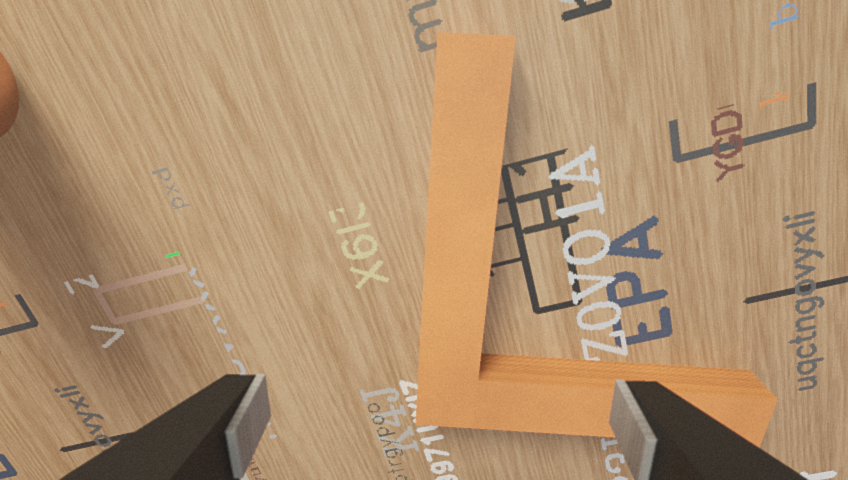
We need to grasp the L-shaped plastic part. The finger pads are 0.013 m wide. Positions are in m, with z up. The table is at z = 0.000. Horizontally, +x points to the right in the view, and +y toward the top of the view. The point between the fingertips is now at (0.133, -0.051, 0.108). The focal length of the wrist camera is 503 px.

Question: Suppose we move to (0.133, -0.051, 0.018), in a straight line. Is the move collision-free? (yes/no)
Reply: yes
